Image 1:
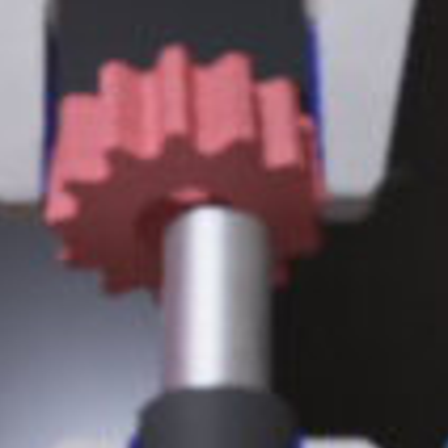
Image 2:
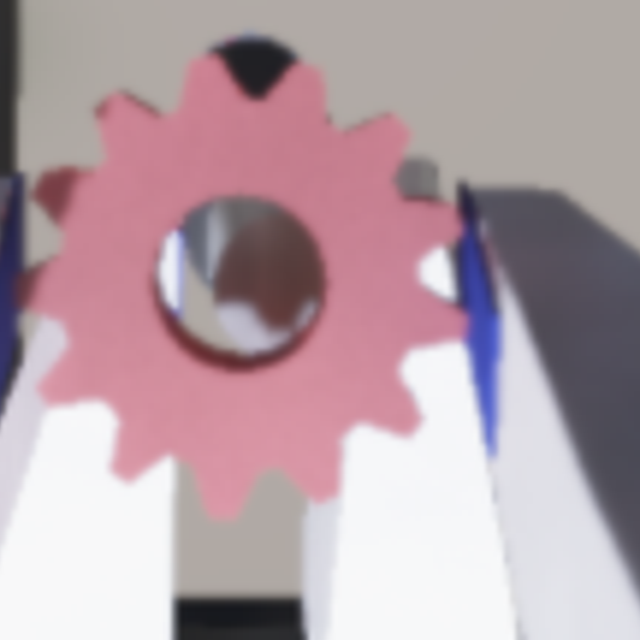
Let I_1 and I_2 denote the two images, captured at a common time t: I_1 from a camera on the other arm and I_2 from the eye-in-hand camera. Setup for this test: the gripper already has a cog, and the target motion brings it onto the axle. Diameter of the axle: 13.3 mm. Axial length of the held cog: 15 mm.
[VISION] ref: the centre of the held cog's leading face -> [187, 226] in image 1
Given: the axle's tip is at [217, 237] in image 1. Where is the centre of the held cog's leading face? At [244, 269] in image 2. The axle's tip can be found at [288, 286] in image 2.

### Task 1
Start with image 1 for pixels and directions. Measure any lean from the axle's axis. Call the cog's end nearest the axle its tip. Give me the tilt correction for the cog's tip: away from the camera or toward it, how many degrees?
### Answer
Away from the camera, 8.7°
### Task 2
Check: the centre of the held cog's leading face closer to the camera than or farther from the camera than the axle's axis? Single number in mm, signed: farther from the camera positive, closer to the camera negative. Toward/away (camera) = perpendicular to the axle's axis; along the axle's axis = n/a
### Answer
2.2
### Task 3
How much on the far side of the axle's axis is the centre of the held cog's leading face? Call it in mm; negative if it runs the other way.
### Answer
2.2
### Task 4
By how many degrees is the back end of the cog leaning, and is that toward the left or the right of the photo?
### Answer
3.1°, toward the left.
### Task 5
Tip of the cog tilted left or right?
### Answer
Right
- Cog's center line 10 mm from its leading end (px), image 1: [184, 170]
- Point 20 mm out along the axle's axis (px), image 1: [218, 112]
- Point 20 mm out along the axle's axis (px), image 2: [300, 347]
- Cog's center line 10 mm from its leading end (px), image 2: [241, 278]
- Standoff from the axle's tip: 3.0 mm
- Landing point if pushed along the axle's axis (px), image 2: [243, 261]
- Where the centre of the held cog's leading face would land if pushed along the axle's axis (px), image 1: [186, 246]
